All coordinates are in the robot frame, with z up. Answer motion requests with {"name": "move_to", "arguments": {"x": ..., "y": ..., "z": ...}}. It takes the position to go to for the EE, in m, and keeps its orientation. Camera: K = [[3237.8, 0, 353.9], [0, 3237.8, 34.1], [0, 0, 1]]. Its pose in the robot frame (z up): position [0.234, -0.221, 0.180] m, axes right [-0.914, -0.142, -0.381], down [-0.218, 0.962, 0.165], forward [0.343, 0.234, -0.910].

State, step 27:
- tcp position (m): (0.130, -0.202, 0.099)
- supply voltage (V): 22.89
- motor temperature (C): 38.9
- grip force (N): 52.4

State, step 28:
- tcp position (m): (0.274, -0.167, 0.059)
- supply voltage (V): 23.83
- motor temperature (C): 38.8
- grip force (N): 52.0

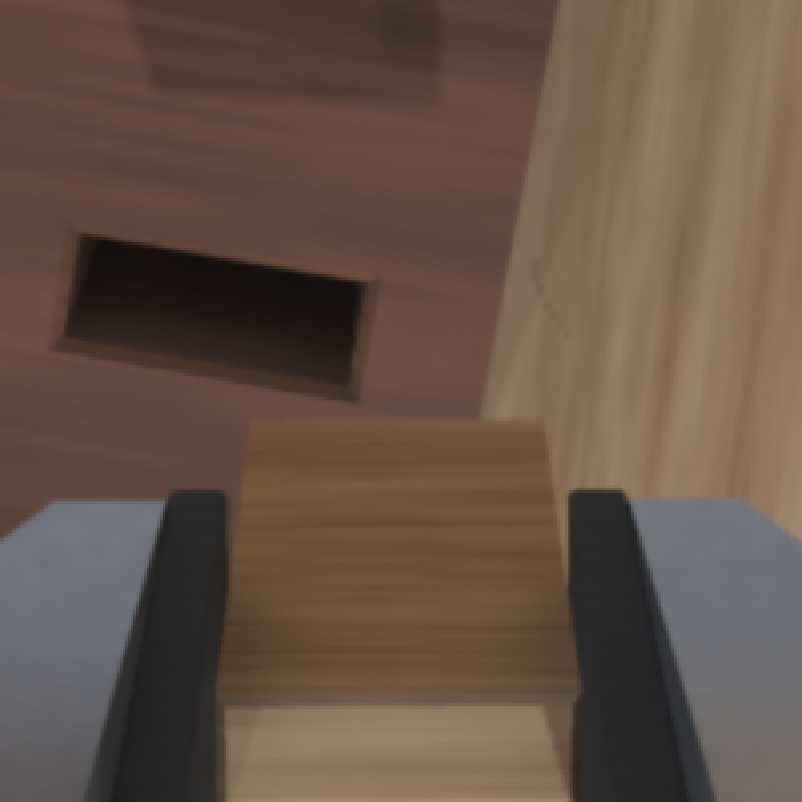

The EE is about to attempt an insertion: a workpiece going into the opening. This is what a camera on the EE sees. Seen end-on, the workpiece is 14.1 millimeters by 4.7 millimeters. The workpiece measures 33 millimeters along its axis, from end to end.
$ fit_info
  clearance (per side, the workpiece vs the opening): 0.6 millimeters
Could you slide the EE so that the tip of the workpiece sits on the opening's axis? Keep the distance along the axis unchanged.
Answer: {"name": "move_to", "arguments": {"x": 0.284, "y": -0.169, "z": 0.063}}
